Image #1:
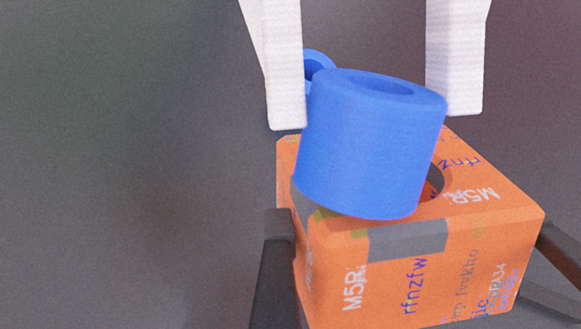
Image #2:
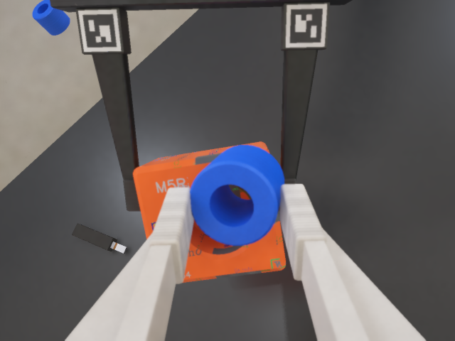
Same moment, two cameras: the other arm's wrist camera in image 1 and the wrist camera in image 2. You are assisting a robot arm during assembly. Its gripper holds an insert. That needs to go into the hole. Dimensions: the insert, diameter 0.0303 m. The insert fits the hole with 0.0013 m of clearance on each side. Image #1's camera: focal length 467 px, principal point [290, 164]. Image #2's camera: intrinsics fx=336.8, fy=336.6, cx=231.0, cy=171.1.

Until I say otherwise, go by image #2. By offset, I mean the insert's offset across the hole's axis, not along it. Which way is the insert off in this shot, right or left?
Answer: It's off to the right.

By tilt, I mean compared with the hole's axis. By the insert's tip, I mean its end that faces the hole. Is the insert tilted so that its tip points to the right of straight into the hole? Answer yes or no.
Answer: yes

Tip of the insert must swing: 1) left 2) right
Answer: 1

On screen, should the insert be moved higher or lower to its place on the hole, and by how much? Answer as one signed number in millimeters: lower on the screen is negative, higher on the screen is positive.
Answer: -17.7 mm

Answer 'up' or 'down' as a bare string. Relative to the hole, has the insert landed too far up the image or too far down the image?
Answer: up

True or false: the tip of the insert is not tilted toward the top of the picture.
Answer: False

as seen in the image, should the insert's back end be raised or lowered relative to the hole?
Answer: it should be raised.

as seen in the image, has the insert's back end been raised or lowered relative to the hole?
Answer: it's been lowered.
